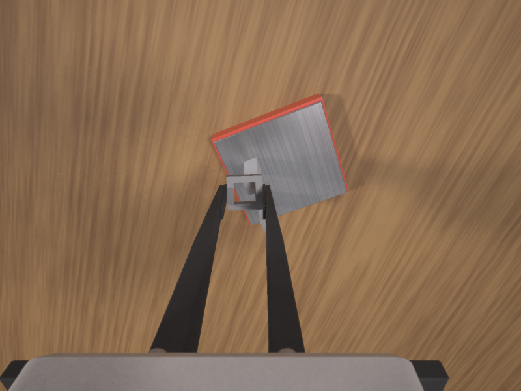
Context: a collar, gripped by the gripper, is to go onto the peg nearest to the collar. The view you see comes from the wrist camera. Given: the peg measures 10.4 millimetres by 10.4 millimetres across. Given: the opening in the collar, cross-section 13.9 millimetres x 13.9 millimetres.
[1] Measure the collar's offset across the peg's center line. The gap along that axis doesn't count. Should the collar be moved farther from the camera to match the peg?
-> Yes

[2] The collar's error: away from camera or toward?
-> Toward the camera.

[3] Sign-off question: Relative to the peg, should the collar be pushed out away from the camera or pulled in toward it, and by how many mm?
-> Out away from the camera, 1.9 mm

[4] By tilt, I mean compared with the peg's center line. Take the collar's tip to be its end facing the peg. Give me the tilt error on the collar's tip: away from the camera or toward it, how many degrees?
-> Away from the camera, 8°

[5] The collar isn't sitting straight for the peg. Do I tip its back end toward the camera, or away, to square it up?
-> Away

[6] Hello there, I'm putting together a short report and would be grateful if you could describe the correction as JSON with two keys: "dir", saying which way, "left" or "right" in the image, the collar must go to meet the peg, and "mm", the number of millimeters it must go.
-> {"dir": "right", "mm": 5.5}

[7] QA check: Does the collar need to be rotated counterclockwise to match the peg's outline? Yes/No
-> Yes

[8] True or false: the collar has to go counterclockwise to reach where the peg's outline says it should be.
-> True.

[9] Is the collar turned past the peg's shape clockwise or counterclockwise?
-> clockwise
